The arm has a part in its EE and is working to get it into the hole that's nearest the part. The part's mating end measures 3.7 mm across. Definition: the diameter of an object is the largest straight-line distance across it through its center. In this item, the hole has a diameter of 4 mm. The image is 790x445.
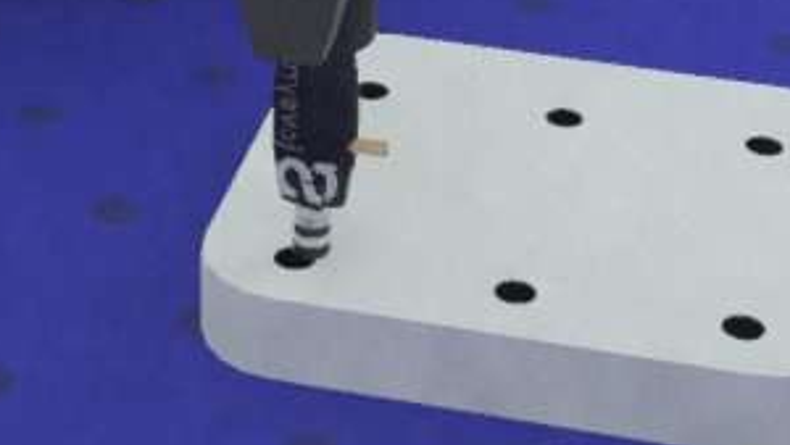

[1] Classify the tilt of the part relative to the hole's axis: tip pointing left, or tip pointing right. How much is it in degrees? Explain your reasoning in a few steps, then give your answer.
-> Tip at (311, 250)
20 mm back along its center line: (316, 74)
If it were straight, that would be at (316, 74)
The difference has a component of 0.0 px left
At about 10.47 px/mm, that's 0.0 / 10.47 = 0.0 mm
Its rear end leans asin(0.0 / 20) = 0° that way
=> 0°

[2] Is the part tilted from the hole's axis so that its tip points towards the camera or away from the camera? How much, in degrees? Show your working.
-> Tip at (311, 250)
20 mm back along its center line: (316, 74)
If it were straight, that would be at (316, 74)
The difference has a component of 0.0 px towards the camera
At about 5.05 px/mm, that's 0.0 / 5.05 = 0.0 mm
Its rear end leans asin(0.0 / 20) = 0° that way
=> 0°
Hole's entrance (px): (295, 258)
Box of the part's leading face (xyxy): [292, 240, 329, 260]
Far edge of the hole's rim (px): (295, 247)
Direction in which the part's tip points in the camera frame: [-0.04, 0.89, 0.45]
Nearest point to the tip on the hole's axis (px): (295, 253)
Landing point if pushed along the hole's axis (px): (311, 254)
